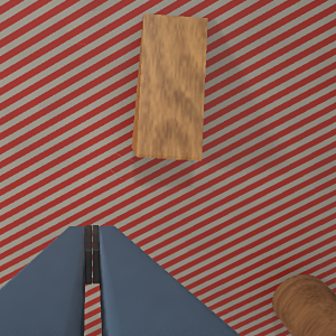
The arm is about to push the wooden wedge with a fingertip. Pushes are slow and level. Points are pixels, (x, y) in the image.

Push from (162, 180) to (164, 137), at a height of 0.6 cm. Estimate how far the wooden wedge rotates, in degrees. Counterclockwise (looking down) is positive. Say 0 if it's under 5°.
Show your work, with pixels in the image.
In the image, it goes mostly up.
The center of mass is at (168, 105).
The push's line passes through the center of mass.
Pushing up, through the center of mass, slides it with almost no turn.
Answer: 0
